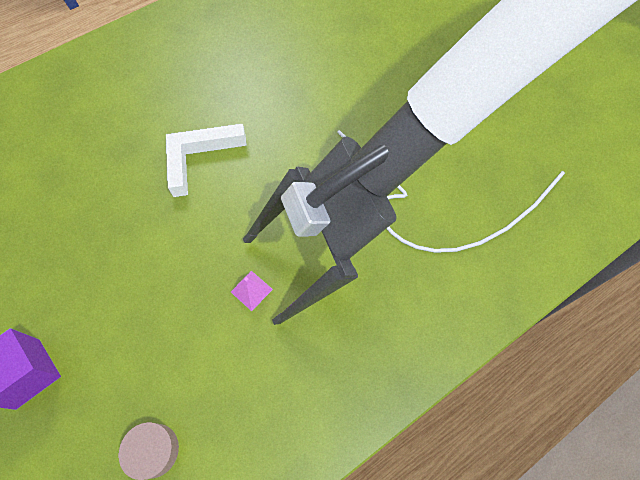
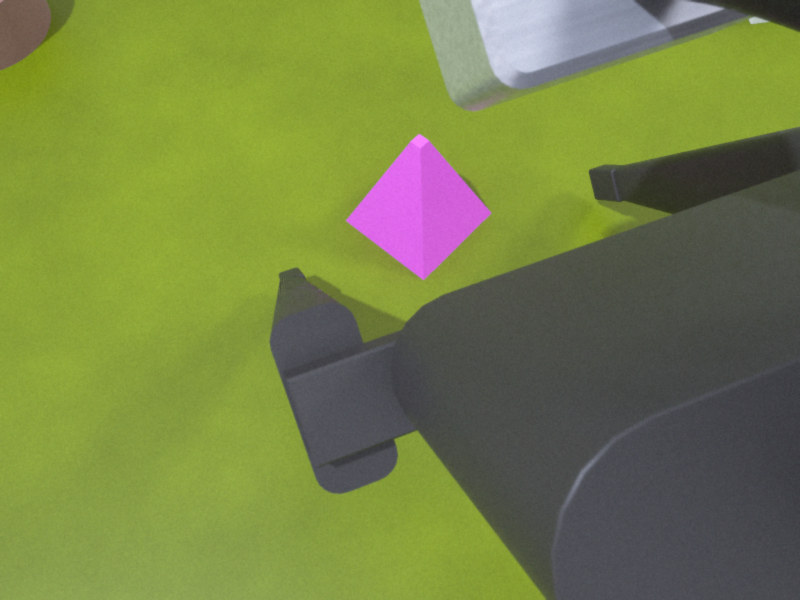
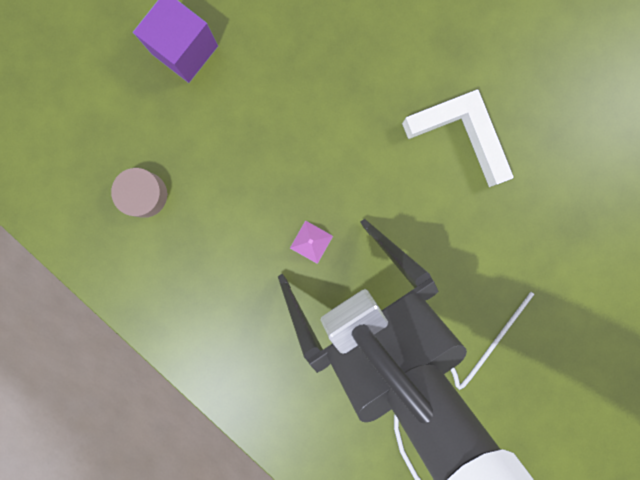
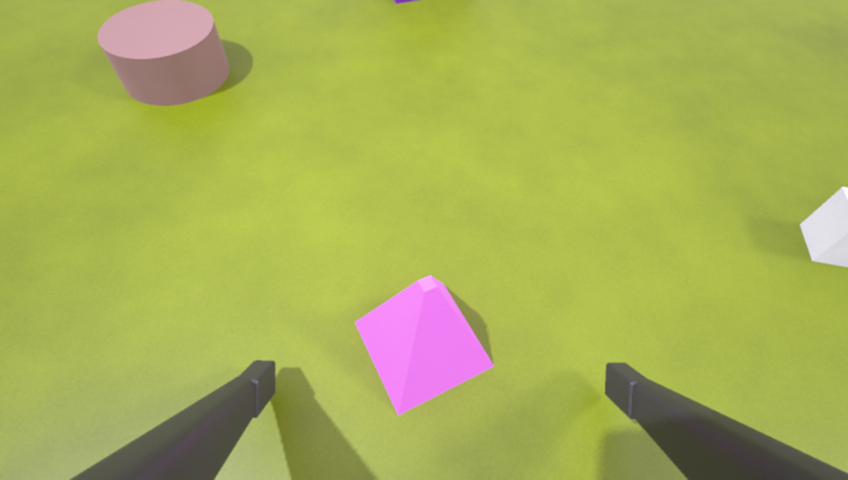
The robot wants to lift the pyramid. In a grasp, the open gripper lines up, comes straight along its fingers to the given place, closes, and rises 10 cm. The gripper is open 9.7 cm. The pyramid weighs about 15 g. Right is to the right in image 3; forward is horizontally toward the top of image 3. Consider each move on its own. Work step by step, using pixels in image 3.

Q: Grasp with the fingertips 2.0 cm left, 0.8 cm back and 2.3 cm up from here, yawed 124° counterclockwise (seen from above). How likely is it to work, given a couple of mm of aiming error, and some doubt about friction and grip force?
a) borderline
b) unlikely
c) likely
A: Open fingertips: [258, 239] and [348, 276]
Their height above the table: 3.1 cm
Way in: clear.
Between the pads: nothing. They close 0.4 cm to the side of it.
Answer: b

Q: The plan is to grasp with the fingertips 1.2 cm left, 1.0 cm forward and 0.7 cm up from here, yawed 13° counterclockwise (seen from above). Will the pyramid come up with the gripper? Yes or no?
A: Open fingertips: [278, 274] and [343, 206]
Their height above the table: 1.5 cm
Way in: clear.
The fingers overlap it by 1.6 cm from their tips.
Width at the pads: 2.4 cm
Once gripped, the pads press on it about 25° from head-on.
Weight: about 15 g
Center of mass: [311, 241]
The pads can hold that.
Answer: Yes

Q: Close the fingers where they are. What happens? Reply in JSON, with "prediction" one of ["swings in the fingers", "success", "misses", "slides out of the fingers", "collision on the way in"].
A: Open fingertips: [284, 275] and [361, 224]
Their height above the table: 0.8 cm
Way in: clear.
The fingers overlap it by 0.5 cm from their tips.
They meet a corner or a slope.
That's too steep for friction to hold.
Answer: {"prediction": "slides out of the fingers"}

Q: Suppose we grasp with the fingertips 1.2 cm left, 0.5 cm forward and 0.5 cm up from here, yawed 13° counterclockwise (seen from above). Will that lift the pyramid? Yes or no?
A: Open fingertips: [279, 278] and [344, 211]
Their height above the table: 1.3 cm
Way in: clear.
The fingers overlap it by 1.3 cm from their tips.
Width at the pads: 2.5 cm
Once gripped, the pads press on it about 25° from head-on.
Weight: about 15 g
Center of mass: [311, 241]
The pads can hold that.
Answer: Yes

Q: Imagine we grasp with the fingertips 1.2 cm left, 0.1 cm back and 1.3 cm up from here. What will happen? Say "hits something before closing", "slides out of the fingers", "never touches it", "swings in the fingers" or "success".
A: Open fingertips: [271, 277] and [350, 224]
Their height above the table: 2.1 cm
Way in: clear.
The fingers overlap it by 0.5 cm from their tips.
They meet a corner or a slope.
That's too steep for friction to hold.
Answer: slides out of the fingers

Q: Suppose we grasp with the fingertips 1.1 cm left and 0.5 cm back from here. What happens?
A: Open fingertips: [273, 280] and [351, 229]
Their height above the table: 0.8 cm
Way in: clear.
The fingers overlap it by 0.7 cm from their tips.
They only catch its edge, so the first finger pushes it aside.
Answer: A finger catches its edge, and pushes it aside.
